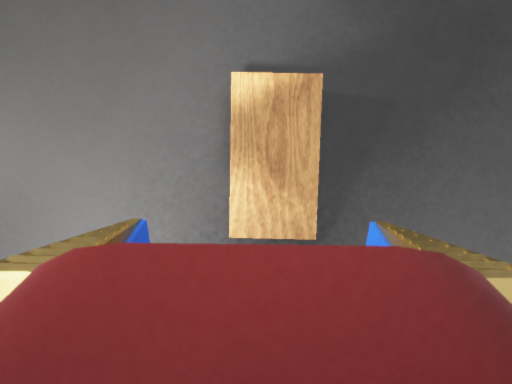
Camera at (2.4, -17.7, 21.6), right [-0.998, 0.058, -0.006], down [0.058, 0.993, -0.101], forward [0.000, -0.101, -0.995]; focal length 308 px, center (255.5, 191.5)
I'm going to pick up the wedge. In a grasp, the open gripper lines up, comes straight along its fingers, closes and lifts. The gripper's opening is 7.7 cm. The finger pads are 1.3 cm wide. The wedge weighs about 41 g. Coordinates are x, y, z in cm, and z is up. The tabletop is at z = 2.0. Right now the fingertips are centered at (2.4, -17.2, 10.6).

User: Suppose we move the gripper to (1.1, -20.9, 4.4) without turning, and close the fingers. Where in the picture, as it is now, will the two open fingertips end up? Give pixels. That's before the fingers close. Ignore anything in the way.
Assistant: (209, 164) and (345, 166)

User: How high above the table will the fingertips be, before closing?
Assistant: 2.4 cm

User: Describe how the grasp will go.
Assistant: The fingers miss it, and close on air.

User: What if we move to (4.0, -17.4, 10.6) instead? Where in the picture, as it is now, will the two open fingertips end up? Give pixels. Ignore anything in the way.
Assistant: (106, 232) and (323, 234)

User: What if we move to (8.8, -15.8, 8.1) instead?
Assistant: (22, 273) and (201, 276)

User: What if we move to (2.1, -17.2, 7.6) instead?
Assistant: (179, 231) and (350, 233)

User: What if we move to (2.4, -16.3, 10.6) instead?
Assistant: (149, 259) and (369, 262)

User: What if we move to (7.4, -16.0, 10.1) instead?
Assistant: (20, 275) and (230, 277)

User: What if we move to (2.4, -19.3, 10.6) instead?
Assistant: (147, 176) and (361, 178)

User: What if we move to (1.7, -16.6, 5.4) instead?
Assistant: (198, 241) and (346, 243)

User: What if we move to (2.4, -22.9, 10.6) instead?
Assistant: (145, 81) and (352, 83)
